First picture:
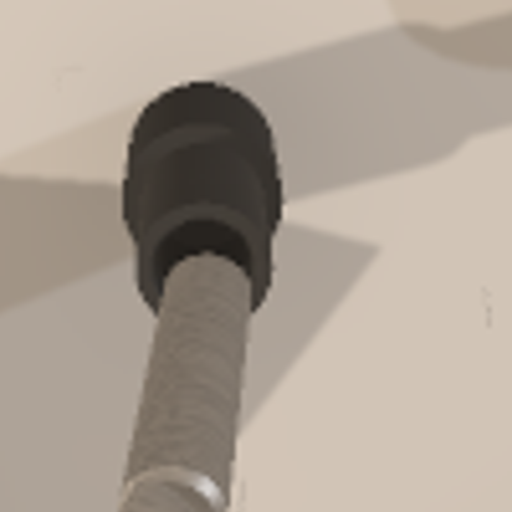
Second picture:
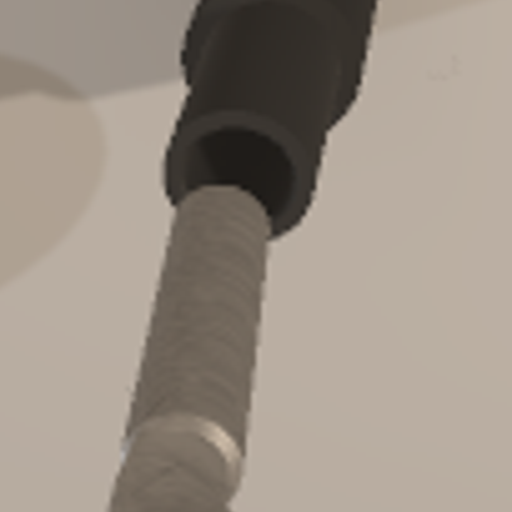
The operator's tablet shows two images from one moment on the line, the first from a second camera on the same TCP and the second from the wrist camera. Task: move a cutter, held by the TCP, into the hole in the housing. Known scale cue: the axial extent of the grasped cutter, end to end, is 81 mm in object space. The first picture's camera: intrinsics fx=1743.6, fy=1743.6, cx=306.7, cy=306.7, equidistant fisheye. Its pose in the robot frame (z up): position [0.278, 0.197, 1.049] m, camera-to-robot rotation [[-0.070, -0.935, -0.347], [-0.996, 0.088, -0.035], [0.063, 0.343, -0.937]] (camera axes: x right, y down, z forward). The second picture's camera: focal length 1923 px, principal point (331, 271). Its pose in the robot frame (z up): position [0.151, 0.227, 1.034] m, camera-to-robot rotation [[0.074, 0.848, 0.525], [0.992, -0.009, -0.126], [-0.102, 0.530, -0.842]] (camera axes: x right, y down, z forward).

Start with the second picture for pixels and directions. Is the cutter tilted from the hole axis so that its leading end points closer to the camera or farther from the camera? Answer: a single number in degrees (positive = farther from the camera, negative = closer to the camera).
7

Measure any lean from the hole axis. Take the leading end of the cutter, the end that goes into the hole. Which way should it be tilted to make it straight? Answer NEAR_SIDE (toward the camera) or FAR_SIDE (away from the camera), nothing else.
NEAR_SIDE
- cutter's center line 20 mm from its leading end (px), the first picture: (190, 402)

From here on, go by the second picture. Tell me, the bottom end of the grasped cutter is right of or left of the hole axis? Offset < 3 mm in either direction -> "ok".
ok

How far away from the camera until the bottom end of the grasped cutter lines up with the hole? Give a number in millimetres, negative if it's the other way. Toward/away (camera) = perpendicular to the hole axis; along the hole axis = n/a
0
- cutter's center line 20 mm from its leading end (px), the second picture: (201, 346)
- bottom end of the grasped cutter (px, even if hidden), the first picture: (208, 290)
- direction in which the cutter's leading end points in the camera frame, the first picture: [0.02, -0.44, 0.90]
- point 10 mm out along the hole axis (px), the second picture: (219, 242)
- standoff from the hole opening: 7 mm
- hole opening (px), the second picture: (238, 179)
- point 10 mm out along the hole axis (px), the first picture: (205, 306)
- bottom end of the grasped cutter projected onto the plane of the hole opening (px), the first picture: (207, 265)
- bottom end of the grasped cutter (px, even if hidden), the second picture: (221, 225)
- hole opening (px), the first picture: (204, 269)
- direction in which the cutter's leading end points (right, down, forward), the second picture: [0.02, -0.44, 0.90]
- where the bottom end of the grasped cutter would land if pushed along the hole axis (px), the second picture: (234, 182)

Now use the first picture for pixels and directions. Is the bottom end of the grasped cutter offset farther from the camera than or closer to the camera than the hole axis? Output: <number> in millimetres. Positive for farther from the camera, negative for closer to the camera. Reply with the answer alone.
0

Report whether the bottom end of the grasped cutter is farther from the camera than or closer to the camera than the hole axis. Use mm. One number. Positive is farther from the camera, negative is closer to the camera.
0
